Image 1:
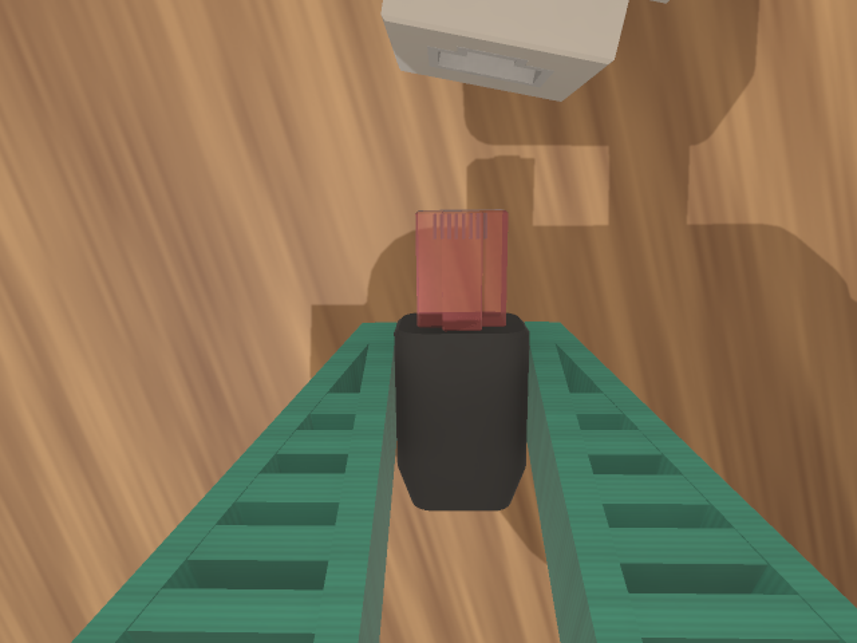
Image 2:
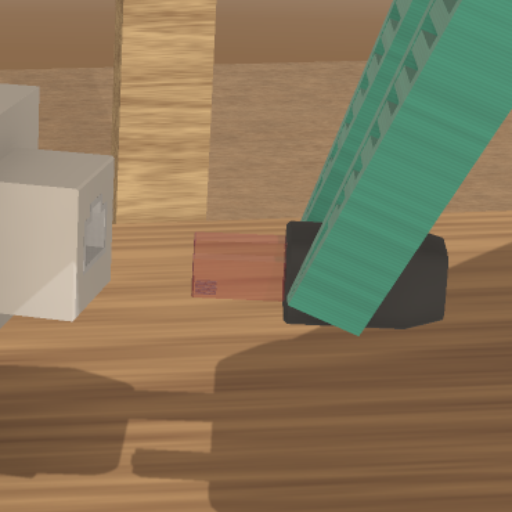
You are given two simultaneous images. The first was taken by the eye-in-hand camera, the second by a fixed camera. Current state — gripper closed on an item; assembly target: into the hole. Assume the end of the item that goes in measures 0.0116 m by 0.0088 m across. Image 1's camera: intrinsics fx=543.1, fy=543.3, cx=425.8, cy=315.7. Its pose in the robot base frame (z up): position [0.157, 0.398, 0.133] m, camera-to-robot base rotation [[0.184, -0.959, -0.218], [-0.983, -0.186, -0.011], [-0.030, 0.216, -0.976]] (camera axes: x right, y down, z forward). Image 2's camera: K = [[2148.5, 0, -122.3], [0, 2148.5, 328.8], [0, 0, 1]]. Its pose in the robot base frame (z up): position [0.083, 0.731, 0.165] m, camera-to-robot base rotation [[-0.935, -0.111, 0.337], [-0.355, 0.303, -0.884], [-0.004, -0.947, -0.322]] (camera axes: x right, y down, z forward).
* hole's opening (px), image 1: [487, 68]
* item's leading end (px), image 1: [460, 210]
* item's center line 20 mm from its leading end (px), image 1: [460, 356]
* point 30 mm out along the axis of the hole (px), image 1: [439, 312]
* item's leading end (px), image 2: [192, 267]
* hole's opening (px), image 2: [95, 237]
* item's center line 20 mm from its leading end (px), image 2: [315, 273]
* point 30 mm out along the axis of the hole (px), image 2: [273, 255]
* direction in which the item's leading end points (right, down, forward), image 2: [-0.99, -0.05, 0.16]
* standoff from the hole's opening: 16.8 mm
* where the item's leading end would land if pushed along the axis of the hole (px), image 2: [94, 257]
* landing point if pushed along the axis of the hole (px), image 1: [487, 75]
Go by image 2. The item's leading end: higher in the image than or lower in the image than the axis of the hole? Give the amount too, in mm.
lower, 3.4 mm
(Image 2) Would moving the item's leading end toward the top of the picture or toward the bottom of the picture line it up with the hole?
up
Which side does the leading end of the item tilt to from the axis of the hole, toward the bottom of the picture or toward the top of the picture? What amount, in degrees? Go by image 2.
down, 3°
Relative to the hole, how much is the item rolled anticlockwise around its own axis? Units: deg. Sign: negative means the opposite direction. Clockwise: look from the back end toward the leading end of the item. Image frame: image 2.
0
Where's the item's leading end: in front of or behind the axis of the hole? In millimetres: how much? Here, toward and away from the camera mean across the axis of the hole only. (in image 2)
behind, 1.3 mm
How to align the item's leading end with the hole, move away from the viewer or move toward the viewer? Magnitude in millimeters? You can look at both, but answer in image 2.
toward, 1.3 mm
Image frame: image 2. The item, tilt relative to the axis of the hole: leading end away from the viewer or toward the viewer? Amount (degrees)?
toward, 11°
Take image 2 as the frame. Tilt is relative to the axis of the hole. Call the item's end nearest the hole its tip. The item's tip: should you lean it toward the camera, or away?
away
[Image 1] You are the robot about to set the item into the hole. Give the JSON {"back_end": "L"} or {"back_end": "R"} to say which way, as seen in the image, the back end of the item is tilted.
{"back_end": "R"}
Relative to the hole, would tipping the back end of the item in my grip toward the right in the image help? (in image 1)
No
